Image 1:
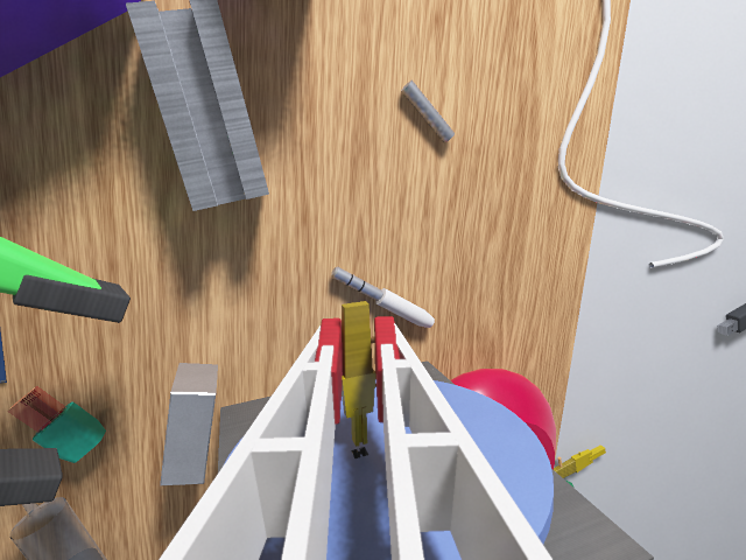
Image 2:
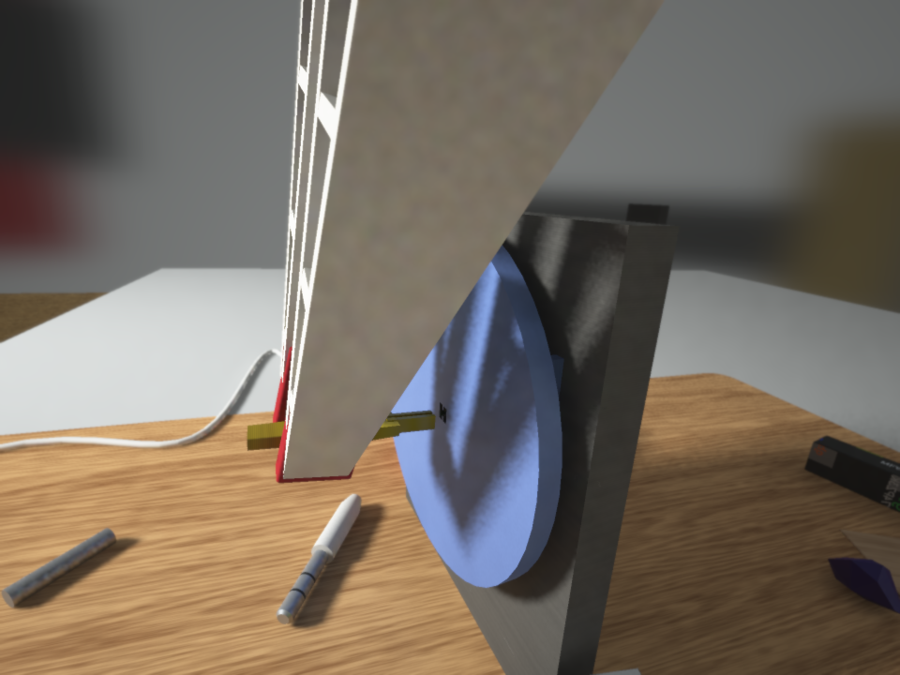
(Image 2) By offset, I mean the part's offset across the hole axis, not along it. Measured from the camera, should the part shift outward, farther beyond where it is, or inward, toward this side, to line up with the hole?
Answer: Inward

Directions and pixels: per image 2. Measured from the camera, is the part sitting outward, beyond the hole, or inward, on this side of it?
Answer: Outward

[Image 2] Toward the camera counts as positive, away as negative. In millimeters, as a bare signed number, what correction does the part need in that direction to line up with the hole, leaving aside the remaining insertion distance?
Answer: 1.8

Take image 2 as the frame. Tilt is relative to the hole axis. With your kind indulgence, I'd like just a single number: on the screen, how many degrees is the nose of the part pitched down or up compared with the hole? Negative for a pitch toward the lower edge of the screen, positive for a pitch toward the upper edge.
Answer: -4°

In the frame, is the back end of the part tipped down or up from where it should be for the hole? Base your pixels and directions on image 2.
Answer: up

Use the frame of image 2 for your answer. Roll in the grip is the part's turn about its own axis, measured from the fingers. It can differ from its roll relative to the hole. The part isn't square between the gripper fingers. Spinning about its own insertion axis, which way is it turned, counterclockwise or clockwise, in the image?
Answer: counterclockwise

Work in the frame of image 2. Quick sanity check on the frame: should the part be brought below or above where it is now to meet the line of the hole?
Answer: Above

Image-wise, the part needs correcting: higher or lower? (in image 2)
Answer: Higher
